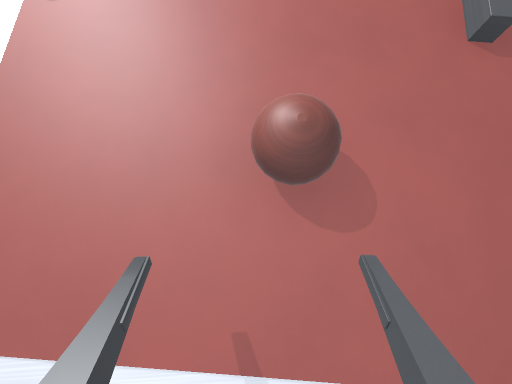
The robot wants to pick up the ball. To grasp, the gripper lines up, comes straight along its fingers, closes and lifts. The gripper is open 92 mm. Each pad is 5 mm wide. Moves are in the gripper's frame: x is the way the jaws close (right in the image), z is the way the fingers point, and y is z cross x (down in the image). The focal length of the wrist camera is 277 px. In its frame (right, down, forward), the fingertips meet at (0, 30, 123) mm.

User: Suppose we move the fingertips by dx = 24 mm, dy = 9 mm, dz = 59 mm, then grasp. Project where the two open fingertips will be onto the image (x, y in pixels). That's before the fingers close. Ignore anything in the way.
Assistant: (220, 197) and (365, 196)

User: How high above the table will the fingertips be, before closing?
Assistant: 7 mm

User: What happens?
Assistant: The fingers miss it, and close on air.
